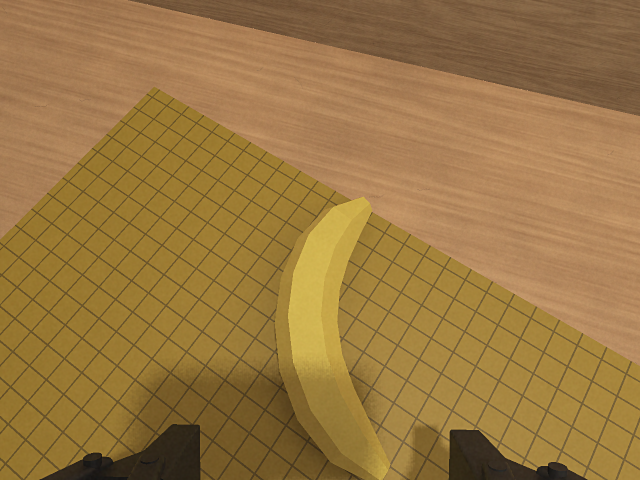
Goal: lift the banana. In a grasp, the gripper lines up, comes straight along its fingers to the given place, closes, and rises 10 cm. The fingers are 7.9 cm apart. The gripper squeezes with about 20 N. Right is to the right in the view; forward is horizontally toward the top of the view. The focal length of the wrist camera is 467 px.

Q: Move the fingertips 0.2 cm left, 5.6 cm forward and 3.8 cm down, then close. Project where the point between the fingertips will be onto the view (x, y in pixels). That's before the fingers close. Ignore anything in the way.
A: (320, 313)

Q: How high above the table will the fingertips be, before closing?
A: 1.3 cm

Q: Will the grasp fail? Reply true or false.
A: false

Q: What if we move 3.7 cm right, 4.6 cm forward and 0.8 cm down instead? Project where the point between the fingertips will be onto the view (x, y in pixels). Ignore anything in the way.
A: (423, 318)
